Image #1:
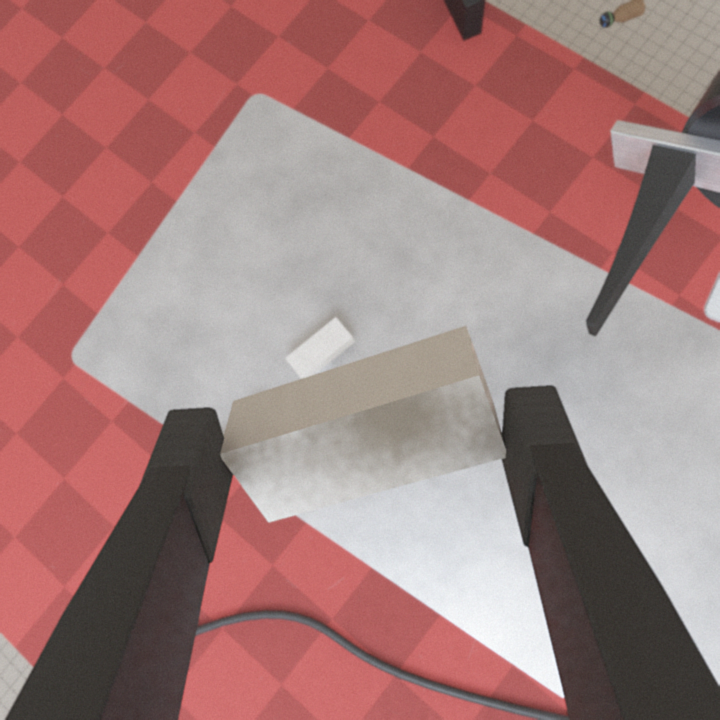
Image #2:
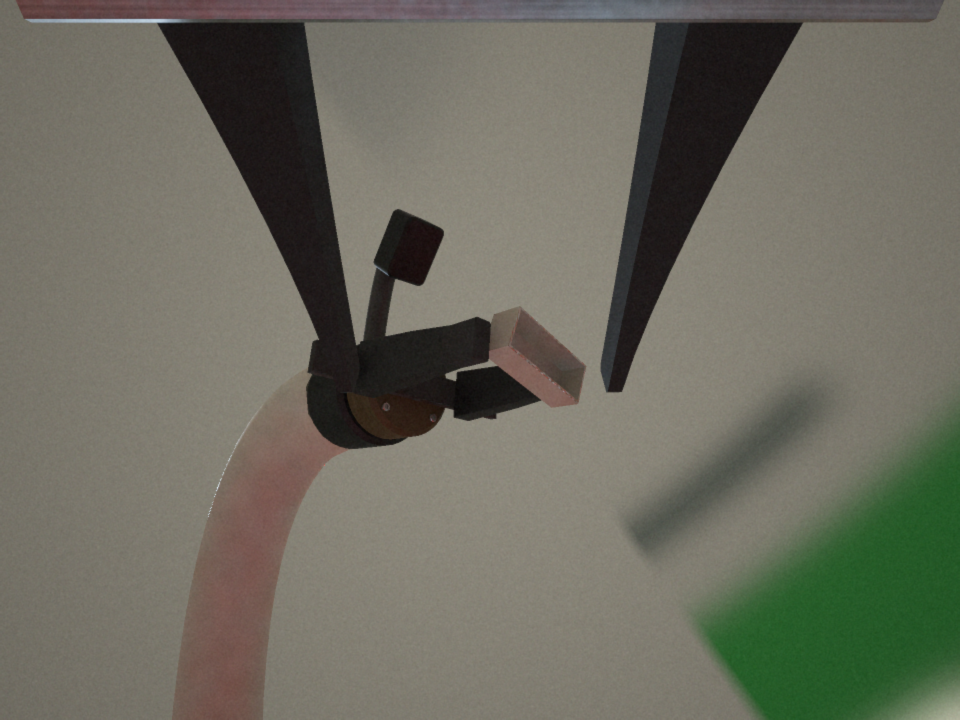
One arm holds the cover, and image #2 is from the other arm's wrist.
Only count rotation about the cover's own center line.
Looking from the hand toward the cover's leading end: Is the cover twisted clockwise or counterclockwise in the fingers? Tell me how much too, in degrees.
17.0 degrees counterclockwise
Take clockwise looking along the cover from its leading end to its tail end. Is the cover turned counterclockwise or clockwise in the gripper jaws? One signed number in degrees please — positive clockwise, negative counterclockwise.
17.0
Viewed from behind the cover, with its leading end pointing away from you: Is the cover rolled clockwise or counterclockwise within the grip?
Counterclockwise
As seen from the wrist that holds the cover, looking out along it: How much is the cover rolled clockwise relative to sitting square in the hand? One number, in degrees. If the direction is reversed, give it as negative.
-17.0
